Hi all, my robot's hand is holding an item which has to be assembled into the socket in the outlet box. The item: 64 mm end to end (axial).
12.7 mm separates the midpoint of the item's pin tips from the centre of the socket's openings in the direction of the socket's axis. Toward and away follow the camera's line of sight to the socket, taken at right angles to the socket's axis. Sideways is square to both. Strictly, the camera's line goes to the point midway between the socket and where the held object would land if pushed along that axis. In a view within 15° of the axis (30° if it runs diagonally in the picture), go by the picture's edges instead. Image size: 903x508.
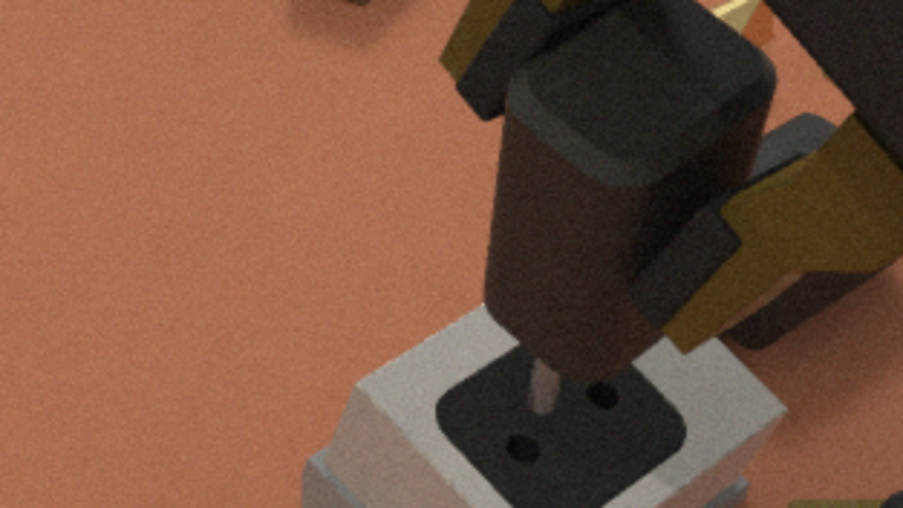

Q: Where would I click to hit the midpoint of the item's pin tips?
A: [585, 371]
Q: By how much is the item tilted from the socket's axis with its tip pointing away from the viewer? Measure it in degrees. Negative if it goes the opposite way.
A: +6
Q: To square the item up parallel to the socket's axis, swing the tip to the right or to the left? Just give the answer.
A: left
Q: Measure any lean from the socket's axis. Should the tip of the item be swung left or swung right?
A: It should be swung left.
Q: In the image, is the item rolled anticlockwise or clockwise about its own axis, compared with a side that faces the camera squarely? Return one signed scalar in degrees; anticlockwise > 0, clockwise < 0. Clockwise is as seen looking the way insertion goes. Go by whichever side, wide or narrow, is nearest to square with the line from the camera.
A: -35
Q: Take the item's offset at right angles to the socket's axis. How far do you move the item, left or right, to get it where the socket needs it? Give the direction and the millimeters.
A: 1 mm right
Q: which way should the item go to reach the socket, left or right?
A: right
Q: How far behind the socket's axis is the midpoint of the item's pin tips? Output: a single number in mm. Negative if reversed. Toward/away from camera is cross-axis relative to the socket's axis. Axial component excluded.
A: 0
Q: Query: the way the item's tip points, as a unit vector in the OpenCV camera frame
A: [-0.06, 0.51, 0.86]
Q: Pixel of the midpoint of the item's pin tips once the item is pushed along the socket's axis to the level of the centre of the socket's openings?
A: [558, 417]
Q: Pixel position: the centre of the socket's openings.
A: [563, 421]
